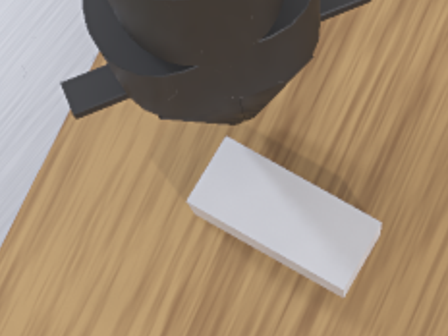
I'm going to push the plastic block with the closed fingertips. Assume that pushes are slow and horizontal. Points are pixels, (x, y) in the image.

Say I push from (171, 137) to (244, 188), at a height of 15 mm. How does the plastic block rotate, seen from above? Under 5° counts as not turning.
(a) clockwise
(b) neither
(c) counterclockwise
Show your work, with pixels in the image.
In the image, it goes mostly right.
The center of mass is at (285, 218).
The push's line passes through the center of mass.
Pushing right, through the center of mass, slides it with almost no turn.
Answer: b
